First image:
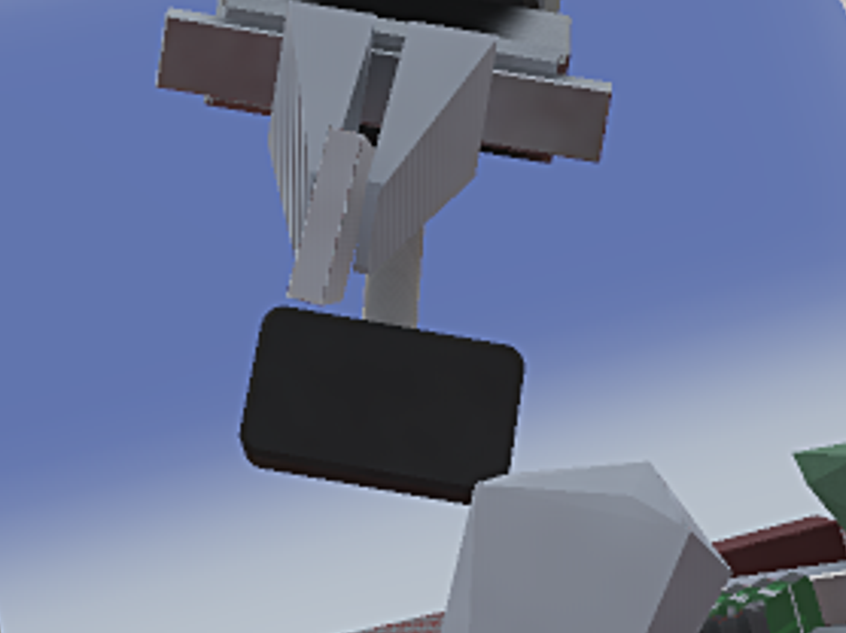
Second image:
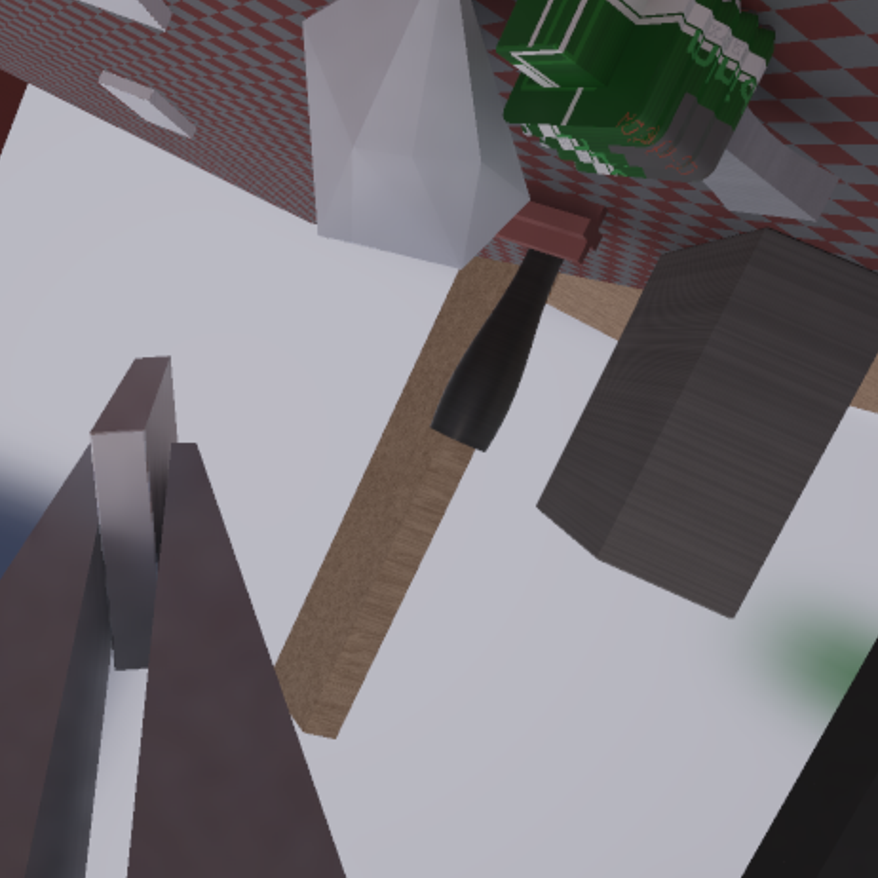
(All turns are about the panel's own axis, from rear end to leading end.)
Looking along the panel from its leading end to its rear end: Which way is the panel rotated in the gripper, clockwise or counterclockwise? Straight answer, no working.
clockwise

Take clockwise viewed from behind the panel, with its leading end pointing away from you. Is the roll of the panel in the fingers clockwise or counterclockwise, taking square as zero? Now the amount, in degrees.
counterclockwise, 4°
